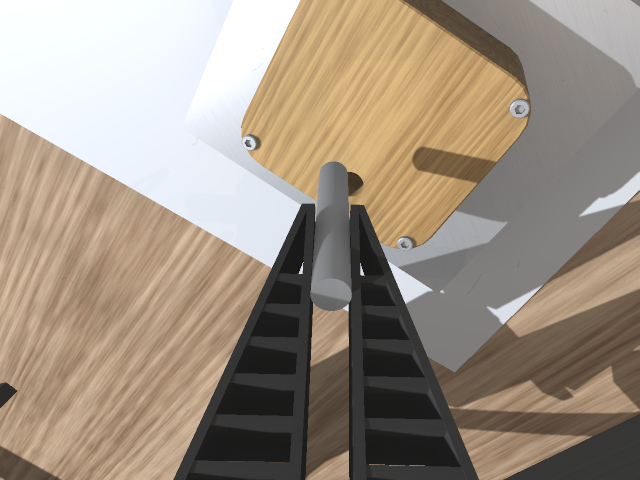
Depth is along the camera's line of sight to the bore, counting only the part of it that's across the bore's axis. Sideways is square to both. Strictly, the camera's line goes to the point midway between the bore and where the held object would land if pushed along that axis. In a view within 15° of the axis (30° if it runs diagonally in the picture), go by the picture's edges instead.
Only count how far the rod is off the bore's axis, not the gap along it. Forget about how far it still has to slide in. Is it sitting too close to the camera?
Yes

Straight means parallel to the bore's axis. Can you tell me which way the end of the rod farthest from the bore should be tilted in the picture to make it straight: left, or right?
Left

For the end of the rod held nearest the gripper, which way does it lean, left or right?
right

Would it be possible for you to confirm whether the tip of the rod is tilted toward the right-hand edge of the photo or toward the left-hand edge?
It is tilted toward the left-hand edge.
